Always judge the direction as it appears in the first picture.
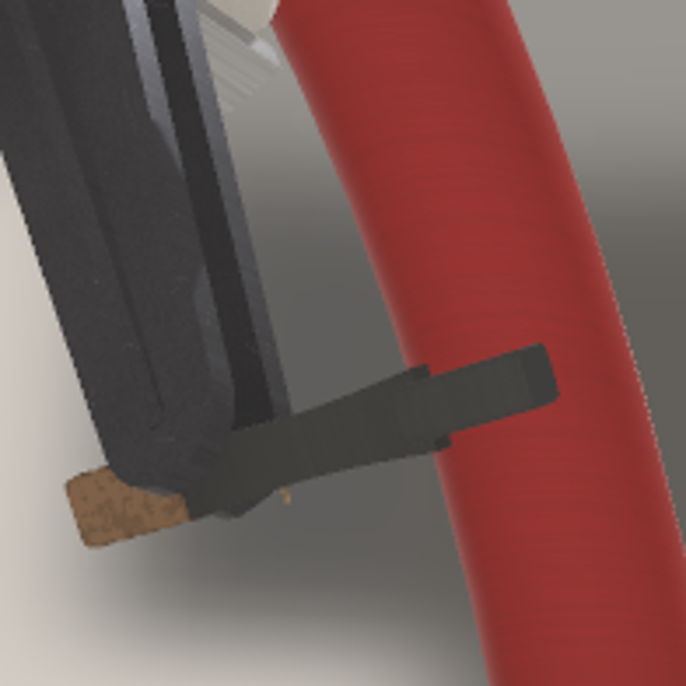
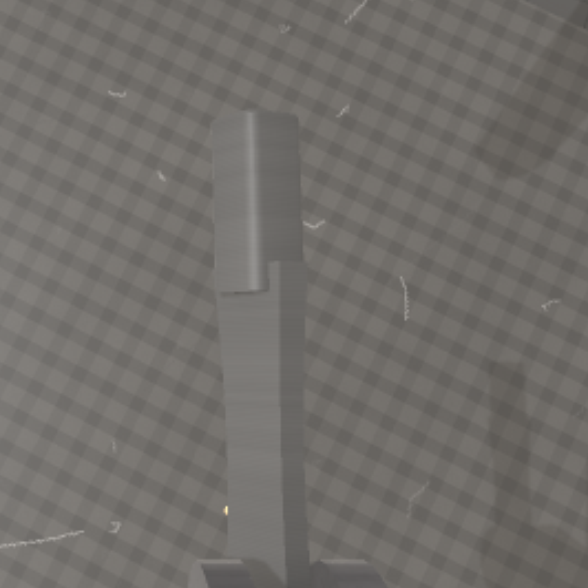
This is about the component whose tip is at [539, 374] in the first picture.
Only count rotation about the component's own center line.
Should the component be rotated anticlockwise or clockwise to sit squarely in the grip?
Clockwise
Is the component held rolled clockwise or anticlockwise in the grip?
Anticlockwise
